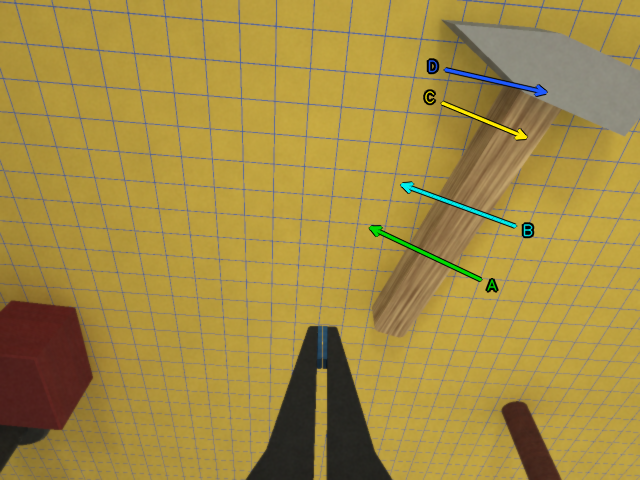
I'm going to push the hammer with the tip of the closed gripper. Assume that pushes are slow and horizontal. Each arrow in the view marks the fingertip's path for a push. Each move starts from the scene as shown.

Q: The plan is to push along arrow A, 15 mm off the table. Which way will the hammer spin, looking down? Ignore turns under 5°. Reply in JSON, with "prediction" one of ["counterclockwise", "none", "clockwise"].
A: {"prediction": "clockwise"}

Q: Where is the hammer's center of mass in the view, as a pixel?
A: (545, 91)

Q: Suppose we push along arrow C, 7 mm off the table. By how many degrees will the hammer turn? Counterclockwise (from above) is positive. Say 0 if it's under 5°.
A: 32
